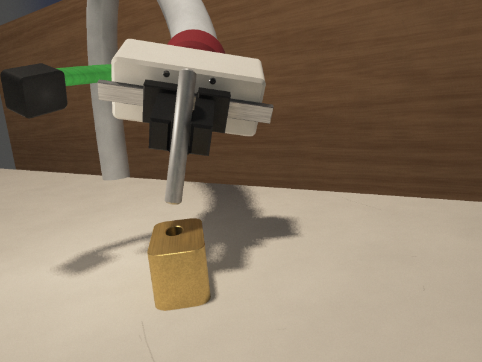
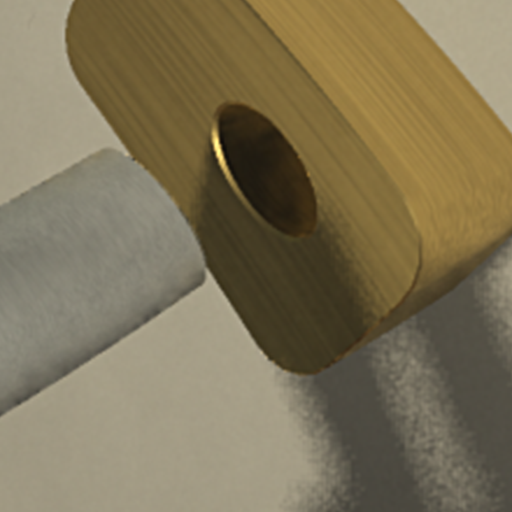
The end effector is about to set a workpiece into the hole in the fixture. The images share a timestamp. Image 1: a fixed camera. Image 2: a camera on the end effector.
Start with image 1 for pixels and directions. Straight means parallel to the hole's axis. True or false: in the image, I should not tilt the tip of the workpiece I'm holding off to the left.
True
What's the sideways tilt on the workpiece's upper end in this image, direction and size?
Right, 14°
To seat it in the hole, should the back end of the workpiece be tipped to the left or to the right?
left
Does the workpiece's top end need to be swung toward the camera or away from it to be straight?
The top end needs to be swung toward the camera.
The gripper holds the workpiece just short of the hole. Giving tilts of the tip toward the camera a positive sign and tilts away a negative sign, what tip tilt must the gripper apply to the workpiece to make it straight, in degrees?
-6°
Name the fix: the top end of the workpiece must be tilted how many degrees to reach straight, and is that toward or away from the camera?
6 degrees toward the camera
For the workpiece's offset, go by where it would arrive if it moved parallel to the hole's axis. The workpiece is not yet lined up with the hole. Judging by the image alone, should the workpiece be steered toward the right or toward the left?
Toward the left
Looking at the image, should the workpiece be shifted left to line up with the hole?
Yes
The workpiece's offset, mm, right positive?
1 mm
